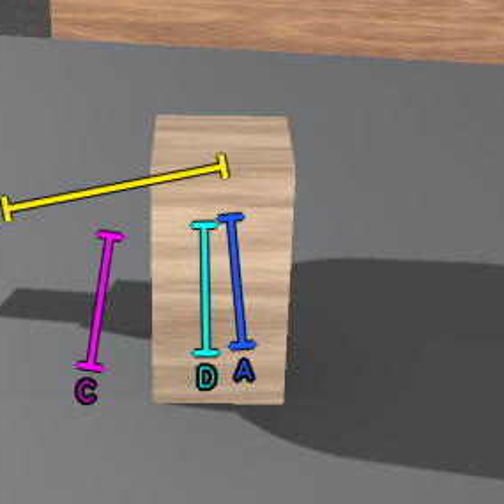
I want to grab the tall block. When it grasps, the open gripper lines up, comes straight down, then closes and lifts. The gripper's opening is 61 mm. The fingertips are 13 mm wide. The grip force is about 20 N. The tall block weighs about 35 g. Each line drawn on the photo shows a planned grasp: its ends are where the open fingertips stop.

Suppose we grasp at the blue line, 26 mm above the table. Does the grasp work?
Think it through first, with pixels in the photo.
Open fingertips: (230, 217) and (242, 345)
Way in: clear.
The fingers overlap it by 35 mm from their tips.
Width at the pads: 30 mm
Once gripped, the pads press on it head-on.
Weight: about 35 g
Center of mass: (219, 259), 4 mm horizontally from the middle of where it's gripped
The pads can hold that.
Answer: Yes.
